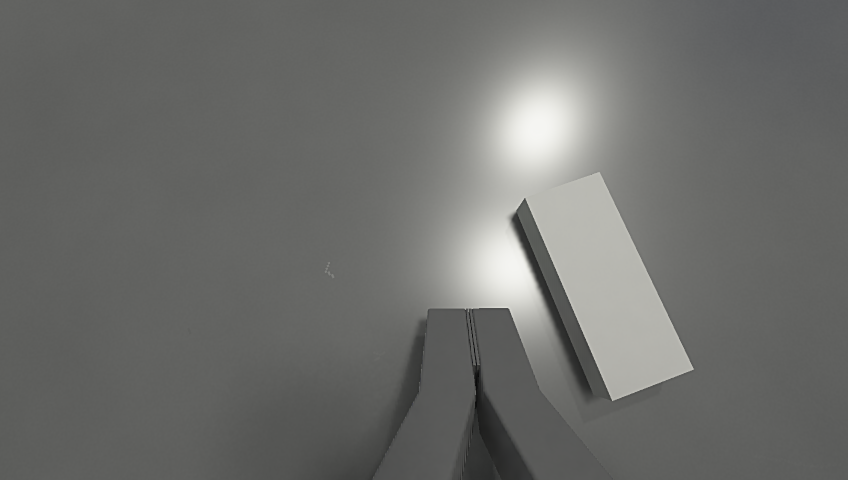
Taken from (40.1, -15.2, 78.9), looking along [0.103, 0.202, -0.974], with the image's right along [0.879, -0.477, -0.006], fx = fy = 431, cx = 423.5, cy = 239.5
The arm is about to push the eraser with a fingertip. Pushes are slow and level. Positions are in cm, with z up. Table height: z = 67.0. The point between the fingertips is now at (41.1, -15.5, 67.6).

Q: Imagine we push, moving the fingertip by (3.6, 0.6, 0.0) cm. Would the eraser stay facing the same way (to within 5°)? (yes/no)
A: no
